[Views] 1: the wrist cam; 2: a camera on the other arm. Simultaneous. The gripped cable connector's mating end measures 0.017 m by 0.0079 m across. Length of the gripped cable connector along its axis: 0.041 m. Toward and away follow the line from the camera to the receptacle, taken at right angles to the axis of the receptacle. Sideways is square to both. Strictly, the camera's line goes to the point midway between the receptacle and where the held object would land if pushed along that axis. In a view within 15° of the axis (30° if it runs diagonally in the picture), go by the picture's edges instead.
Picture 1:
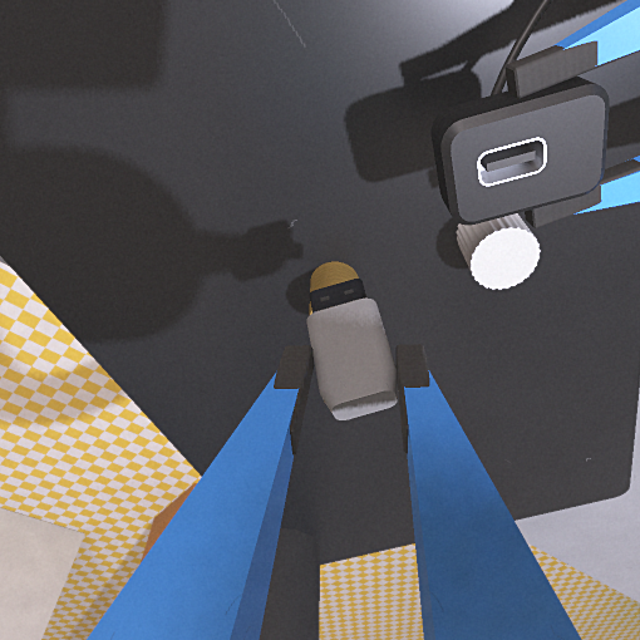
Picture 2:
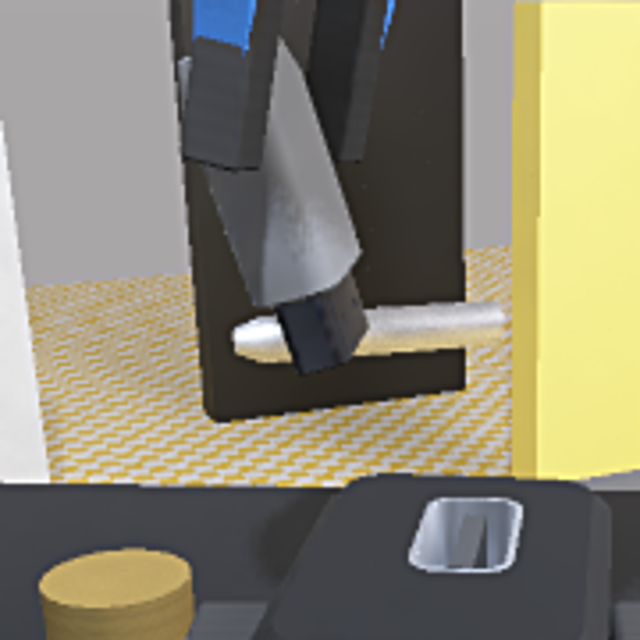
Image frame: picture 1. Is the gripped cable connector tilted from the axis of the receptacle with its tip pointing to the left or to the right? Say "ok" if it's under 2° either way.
ok
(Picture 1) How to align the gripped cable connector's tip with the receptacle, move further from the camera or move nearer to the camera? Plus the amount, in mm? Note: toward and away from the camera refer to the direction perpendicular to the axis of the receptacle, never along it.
15.1 mm nearer
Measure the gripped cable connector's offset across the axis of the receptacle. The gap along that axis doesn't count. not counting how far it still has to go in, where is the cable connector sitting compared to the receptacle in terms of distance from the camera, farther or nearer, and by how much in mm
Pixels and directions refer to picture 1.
farther, 15.1 mm
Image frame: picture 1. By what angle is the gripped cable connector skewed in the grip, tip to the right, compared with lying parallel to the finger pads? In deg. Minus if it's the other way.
-12
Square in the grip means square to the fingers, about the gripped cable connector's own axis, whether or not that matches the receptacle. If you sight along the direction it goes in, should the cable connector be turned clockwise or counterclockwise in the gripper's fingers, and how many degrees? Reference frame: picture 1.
Clockwise, 9 degrees
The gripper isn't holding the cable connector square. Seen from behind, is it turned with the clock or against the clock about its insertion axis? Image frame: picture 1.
It's turned against the clock.
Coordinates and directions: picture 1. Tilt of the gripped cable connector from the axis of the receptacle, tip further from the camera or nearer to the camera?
Nearer
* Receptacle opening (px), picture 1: [512, 162]
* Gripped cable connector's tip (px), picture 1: [337, 292]
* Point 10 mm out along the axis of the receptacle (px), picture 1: [524, 175]
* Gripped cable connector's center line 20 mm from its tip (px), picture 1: [349, 342]
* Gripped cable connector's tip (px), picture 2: [334, 350]
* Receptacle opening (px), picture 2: [468, 532]
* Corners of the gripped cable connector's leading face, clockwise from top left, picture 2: [321, 337], [372, 324], [348, 364], [293, 378]
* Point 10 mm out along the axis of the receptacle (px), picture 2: [467, 436]
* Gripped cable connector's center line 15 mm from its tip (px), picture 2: [297, 245]
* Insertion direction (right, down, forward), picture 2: [0.00, 0.91, 0.41]
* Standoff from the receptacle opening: 2.6 mm
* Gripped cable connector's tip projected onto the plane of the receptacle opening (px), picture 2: [335, 368]
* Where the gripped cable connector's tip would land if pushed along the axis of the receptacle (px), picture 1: [336, 287]
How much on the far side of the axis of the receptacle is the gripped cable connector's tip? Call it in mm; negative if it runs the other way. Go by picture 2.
60.9
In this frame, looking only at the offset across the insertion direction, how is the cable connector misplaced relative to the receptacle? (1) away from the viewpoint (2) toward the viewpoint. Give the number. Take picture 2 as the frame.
1
